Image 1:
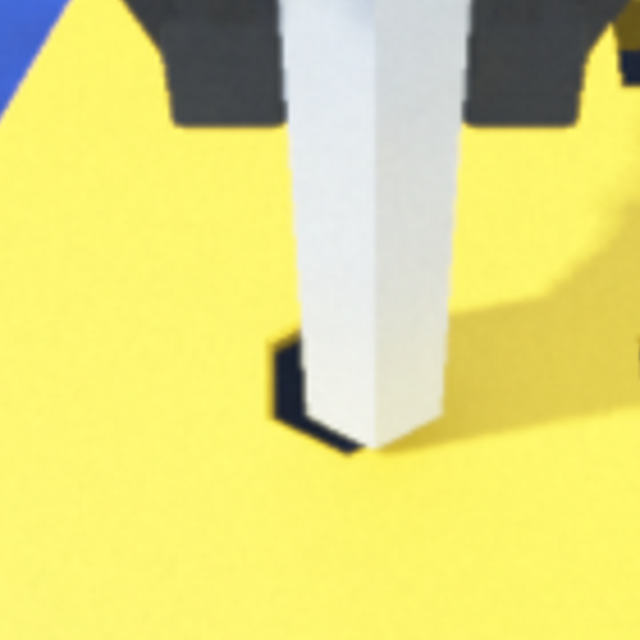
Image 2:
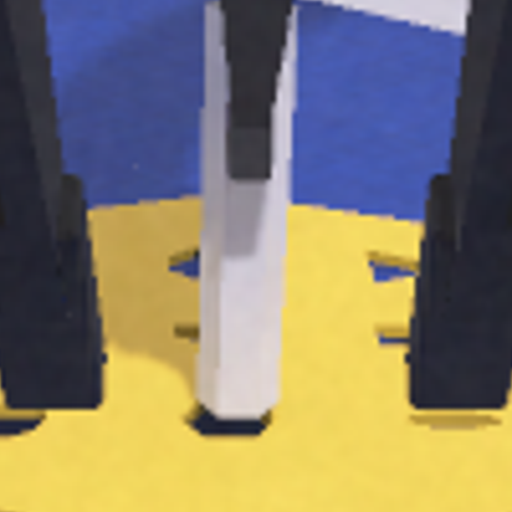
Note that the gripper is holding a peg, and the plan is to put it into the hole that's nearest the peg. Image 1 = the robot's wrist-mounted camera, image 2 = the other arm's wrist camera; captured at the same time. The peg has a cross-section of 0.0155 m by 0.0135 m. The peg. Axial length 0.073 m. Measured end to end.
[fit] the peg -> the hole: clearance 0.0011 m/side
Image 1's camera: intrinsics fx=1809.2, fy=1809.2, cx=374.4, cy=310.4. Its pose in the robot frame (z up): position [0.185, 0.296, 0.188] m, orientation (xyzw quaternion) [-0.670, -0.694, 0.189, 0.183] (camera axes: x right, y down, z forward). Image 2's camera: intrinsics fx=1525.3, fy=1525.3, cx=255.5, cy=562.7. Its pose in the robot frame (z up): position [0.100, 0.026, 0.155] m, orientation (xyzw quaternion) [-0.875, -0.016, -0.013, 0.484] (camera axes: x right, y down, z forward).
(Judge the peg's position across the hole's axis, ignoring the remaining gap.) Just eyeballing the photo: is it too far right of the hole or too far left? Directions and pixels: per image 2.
It's too far right.
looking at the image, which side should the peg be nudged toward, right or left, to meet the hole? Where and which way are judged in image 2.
left
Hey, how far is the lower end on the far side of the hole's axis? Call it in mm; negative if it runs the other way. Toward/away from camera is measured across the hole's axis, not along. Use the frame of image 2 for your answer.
3
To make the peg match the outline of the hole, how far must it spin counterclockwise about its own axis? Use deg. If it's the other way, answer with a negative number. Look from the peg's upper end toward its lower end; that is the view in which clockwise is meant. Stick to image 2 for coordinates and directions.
2
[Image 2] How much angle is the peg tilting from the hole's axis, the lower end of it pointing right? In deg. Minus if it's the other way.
0
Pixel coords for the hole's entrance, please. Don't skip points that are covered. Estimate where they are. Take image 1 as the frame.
(346, 376)
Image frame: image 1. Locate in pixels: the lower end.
(374, 381)
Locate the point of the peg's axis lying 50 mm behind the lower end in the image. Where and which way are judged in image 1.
(374, 80)
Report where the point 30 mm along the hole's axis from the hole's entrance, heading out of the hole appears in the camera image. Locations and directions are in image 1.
(341, 216)
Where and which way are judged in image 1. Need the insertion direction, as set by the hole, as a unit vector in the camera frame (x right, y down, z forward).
[0.00, 0.51, 0.86]
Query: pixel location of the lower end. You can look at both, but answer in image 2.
(237, 400)
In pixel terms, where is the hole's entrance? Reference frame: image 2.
(228, 417)
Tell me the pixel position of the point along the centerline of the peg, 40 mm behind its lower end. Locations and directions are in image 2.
(245, 199)
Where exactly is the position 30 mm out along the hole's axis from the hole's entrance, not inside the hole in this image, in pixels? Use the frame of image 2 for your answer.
(232, 269)
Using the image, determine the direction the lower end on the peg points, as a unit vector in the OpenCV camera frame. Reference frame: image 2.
[-0.04, 0.85, 0.53]
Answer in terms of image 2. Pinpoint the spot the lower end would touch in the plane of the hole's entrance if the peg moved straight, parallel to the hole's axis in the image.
(237, 411)
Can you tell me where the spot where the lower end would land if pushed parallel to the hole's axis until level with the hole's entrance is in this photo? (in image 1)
(374, 391)
